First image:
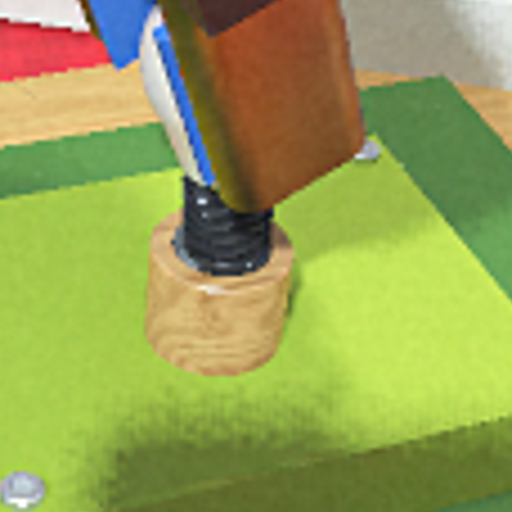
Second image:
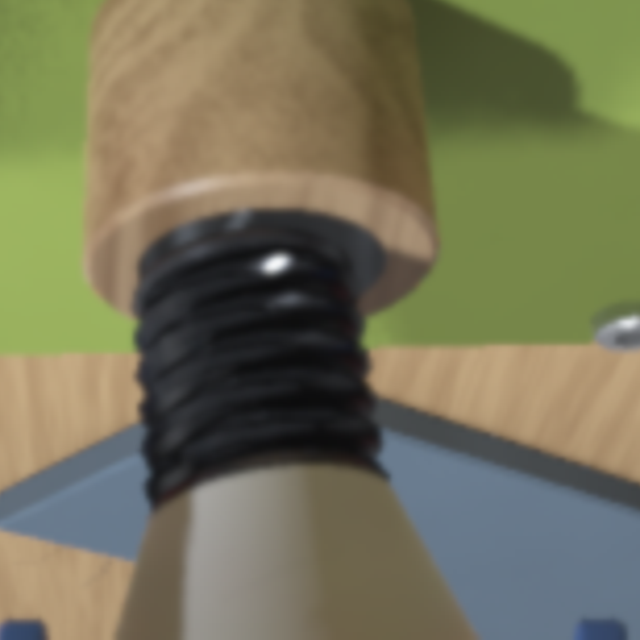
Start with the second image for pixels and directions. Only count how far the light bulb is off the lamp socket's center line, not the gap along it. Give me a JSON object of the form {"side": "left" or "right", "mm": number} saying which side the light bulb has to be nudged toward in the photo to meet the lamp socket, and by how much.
{"side": "right", "mm": 1.0}
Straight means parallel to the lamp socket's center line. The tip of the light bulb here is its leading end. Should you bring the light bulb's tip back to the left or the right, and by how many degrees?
The right, 4°
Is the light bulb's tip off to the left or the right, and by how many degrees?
The left, 4°
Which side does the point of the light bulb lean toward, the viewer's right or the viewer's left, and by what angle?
The viewer's left, 4°
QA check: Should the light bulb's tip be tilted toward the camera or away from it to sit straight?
The tip should be tilted 2° toward the camera.
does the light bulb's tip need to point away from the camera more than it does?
no
